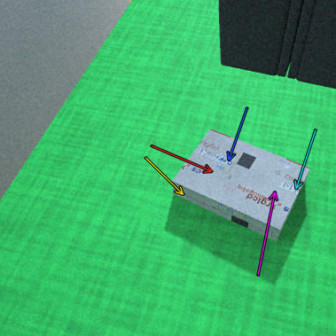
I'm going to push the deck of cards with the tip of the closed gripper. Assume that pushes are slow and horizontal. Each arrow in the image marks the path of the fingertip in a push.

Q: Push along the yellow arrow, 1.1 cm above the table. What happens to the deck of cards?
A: It slides, and turns counterclockwise by about 20° (seen from above).
